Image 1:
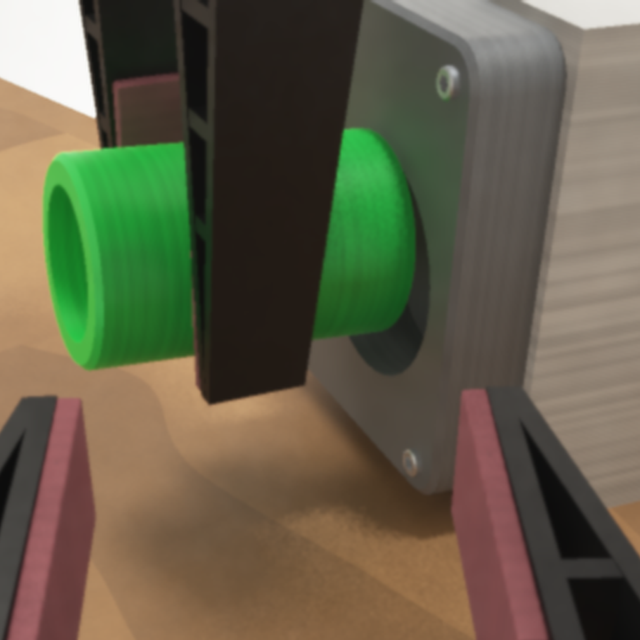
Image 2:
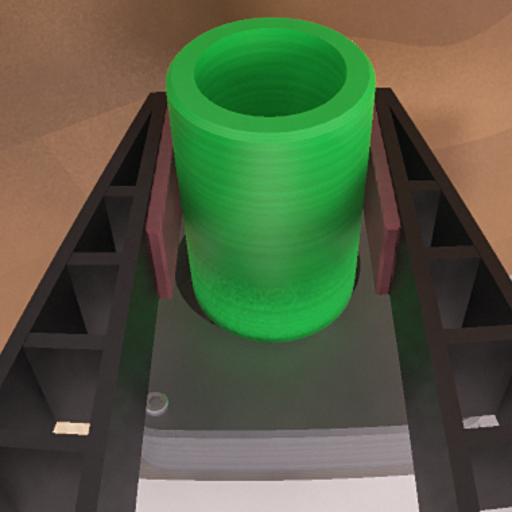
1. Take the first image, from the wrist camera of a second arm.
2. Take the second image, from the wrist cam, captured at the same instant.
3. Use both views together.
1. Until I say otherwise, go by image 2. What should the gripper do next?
Swing the gripped tube's back end 2 degrees further from the camera, pivoting on its tip. Shift the gripped tube 4 mm further from the camera. Then slide it straight in.

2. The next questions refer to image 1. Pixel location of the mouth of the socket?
[374, 259]

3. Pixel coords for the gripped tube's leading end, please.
[368, 231]

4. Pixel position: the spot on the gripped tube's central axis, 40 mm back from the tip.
[110, 259]

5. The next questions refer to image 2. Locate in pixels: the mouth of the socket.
[267, 260]

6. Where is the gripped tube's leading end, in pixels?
[273, 275]

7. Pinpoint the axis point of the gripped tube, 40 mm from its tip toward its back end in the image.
[270, 103]

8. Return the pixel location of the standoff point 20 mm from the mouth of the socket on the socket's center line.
[265, 182]

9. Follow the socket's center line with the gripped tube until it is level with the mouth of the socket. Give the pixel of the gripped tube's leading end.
[273, 277]

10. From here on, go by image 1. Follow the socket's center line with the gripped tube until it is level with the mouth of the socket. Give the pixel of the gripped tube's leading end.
[372, 230]

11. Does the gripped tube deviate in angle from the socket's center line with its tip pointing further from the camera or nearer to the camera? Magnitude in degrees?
further, 1 degree
